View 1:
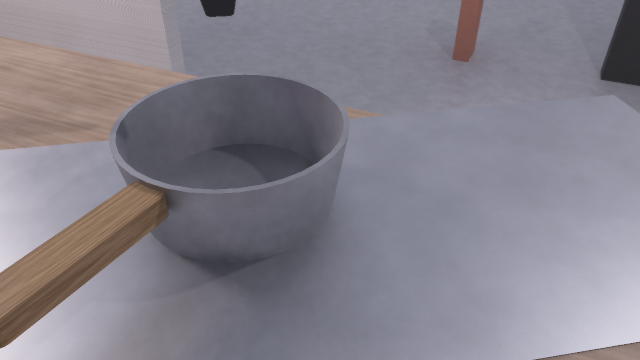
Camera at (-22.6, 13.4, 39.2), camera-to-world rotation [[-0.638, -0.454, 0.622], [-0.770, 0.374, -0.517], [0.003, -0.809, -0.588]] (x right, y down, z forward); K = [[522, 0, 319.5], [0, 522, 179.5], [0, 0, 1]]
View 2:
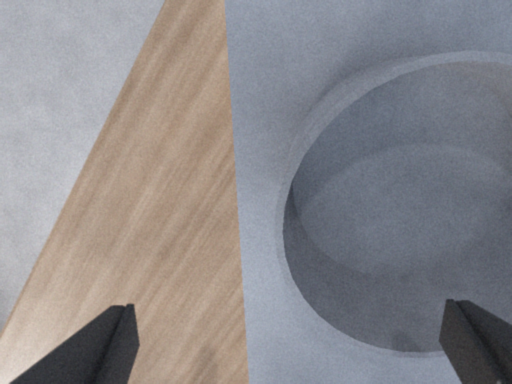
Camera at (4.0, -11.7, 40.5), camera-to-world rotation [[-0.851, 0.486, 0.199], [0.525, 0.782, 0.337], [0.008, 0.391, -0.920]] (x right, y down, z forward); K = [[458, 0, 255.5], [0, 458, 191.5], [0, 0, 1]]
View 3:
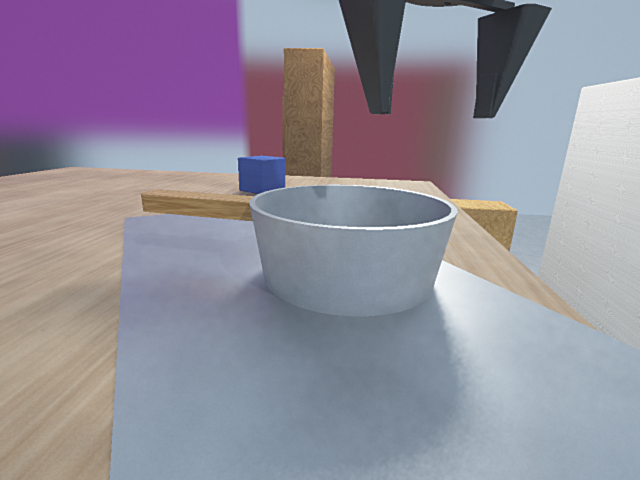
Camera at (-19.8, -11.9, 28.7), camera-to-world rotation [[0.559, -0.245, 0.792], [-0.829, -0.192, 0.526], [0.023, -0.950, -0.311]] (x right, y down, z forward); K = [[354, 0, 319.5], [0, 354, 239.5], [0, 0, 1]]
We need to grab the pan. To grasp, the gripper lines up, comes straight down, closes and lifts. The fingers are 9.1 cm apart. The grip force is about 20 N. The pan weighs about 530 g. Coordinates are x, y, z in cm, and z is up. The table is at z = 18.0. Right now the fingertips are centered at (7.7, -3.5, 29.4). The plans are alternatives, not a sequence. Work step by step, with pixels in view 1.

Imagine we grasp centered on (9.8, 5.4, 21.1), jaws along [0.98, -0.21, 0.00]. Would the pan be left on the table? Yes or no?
Open fingertips: (92, 105) and (114, 169)
Their height above the table: 3.1 cm
Way in: a finger hits the pan at (118, 131).
Answer: Yes

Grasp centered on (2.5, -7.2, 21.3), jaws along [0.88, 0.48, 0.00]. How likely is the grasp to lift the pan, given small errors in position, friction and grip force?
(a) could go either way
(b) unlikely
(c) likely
Open fingertips: (258, 103) and (378, 127)
Their height above the table: 3.3 cm
Way in: a finger hits the pan at (257, 73).
Answer: b
